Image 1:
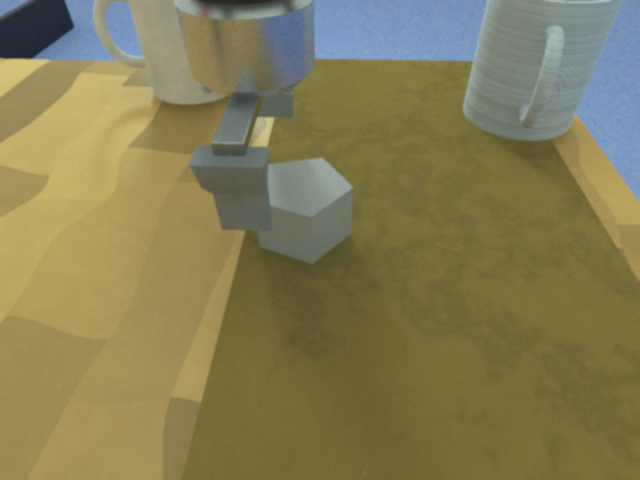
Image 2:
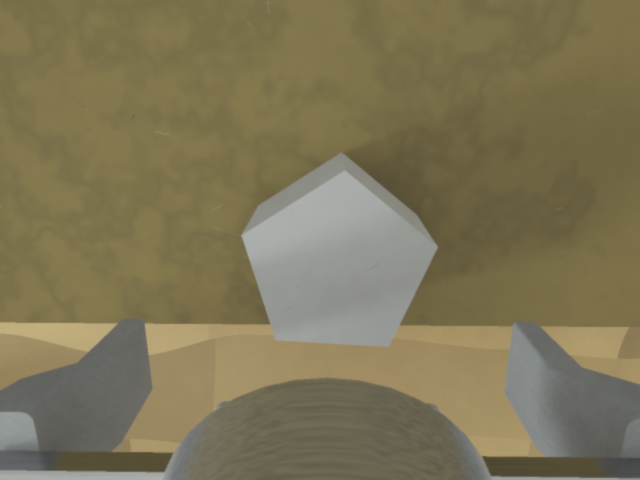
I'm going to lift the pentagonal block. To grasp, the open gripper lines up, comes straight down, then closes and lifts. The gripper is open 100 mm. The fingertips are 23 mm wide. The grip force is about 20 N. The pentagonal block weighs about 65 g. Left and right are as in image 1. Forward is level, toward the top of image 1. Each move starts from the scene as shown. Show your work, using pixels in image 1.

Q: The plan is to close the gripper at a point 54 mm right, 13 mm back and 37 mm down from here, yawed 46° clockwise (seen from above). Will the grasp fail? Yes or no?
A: Open fingertips: (292, 269) and (414, 192)
Their height above the table: 11 mm
Way in: clear.
The fingers overlap it by 24 mm from their tips.
They only catch its edge, so the first finger pushes it aside.
Answer: Yes

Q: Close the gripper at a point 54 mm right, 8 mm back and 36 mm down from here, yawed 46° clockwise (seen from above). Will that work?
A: Open fingertips: (292, 260) and (413, 186)
Their height above the table: 12 mm
Way in: clear.
The fingers overlap it by 23 mm from their tips.
They only catch its edge, so the first finger pushes it aside.
Answer: No

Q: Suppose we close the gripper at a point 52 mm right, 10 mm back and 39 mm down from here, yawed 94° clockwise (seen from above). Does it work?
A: Open fingertips: (273, 219) and (440, 232)
Their height above the table: 9 mm
Way in: a finger hits the pentagonal block at (255, 196).
Answer: No
